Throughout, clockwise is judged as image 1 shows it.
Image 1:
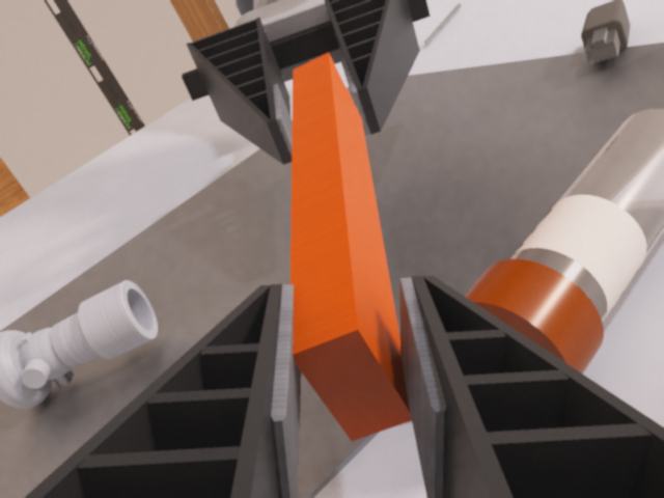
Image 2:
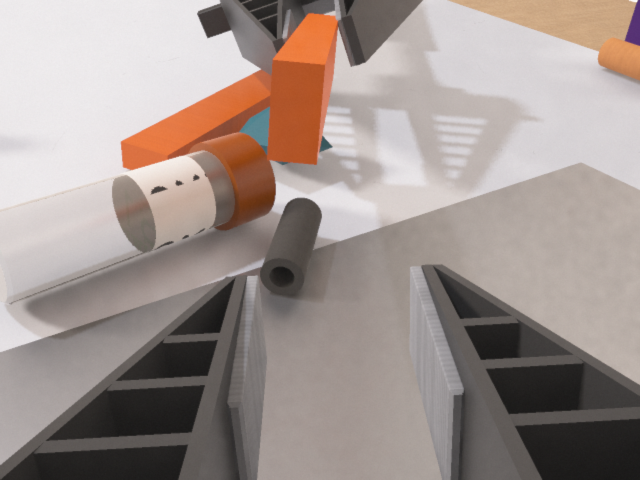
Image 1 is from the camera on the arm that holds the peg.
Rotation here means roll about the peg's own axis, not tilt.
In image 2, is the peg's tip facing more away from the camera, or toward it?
Toward
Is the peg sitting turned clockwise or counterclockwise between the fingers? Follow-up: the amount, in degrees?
Counterclockwise, 23 degrees
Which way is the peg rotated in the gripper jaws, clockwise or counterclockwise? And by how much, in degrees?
Counterclockwise, 23 degrees
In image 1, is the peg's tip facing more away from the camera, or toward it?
Away
